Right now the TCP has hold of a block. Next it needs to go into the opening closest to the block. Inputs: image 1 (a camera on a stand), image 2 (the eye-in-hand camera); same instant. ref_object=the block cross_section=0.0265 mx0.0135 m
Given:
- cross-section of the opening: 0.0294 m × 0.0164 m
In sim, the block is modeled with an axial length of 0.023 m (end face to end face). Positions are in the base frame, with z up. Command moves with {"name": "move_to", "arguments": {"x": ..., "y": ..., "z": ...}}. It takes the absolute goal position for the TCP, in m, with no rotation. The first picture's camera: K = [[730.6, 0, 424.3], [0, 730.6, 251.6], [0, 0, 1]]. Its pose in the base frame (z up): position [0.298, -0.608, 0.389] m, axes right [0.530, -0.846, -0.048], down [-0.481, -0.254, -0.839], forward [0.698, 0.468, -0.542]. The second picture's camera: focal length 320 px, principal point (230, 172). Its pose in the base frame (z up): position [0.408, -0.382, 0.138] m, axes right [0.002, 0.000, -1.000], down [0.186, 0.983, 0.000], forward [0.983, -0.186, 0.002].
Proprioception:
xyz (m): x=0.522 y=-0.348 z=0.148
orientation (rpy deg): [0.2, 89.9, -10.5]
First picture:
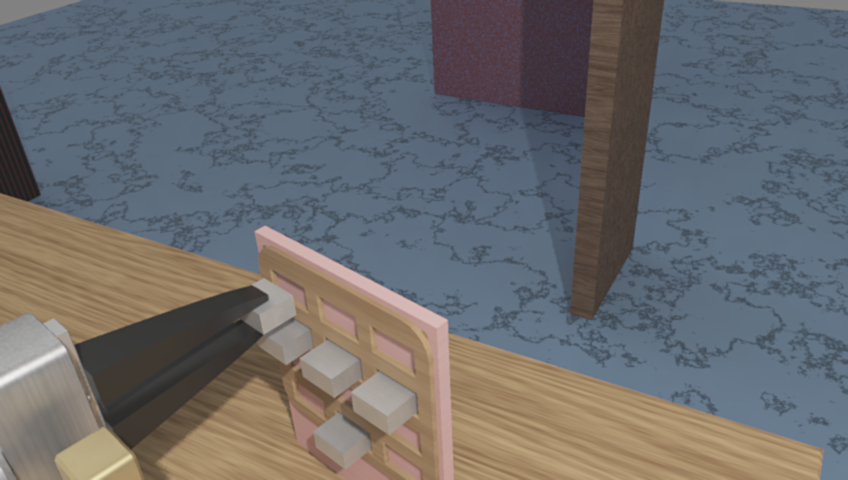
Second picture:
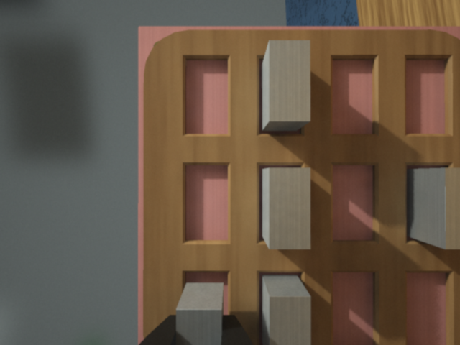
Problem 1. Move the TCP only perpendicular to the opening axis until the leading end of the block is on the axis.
{"name": "move_to", "arguments": {"x": 0.522, "y": -0.348, "z": 0.148}}

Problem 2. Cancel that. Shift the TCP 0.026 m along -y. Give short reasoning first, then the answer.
Now at x=0.522 y=-0.348 z=0.148
Move by x=0.000 y=-0.026 z=0.000
x: 0.522 + 0.000 = 0.522
y: -0.348 - 0.026 = -0.374
z: 0.148 + 0.000 = 0.148
Answer: {"name": "move_to", "arguments": {"x": 0.522, "y": -0.374, "z": 0.148}}
